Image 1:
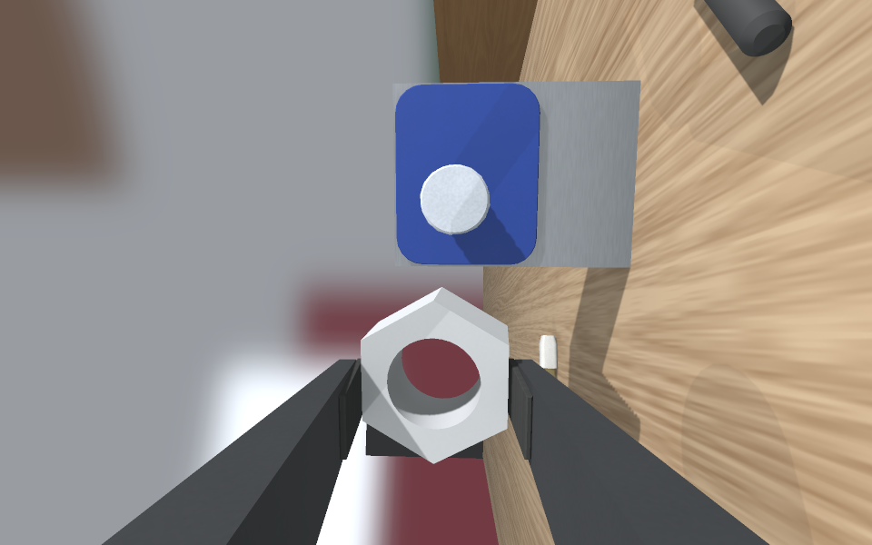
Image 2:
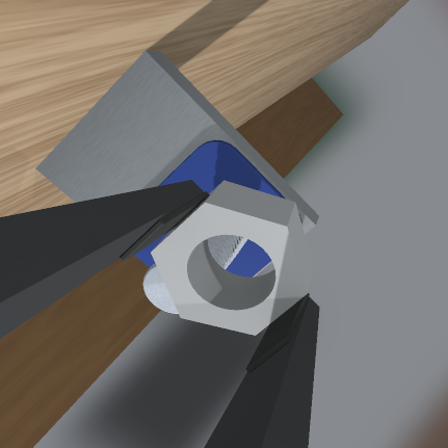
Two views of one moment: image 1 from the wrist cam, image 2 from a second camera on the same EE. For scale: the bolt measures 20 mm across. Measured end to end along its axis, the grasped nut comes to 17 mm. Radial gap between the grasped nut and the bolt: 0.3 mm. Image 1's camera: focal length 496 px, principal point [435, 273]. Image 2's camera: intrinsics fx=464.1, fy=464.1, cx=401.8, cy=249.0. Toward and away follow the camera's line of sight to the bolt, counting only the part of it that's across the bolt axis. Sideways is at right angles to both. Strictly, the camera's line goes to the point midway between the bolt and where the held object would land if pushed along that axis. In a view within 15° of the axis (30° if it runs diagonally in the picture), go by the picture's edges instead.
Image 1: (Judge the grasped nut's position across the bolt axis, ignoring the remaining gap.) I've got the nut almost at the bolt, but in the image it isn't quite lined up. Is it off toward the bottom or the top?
bottom

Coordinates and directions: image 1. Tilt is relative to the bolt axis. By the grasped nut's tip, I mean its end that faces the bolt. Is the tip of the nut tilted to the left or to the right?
The tip is tilted to the right.

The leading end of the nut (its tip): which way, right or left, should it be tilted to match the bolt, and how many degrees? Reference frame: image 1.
Left, 4°

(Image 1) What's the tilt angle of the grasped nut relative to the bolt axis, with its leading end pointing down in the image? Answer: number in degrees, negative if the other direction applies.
0
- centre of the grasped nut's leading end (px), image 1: [442, 359]
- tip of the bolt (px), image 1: [454, 199]
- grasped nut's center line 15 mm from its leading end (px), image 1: [434, 381]
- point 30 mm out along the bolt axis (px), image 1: [452, 198]
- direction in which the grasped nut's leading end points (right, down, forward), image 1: [0.12, -0.15, 0.98]
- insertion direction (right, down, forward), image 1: [0.05, -0.14, 0.99]
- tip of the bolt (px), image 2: [172, 289]
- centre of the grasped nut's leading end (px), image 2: [246, 244]
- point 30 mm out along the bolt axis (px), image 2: [125, 341]
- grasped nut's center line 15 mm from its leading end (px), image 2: [233, 269]
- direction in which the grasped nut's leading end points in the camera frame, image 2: [-0.09, -0.43, 0.90]
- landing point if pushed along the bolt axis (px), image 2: [263, 220]
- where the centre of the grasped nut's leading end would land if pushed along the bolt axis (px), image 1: [444, 338]

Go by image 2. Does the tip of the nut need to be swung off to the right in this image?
Yes.
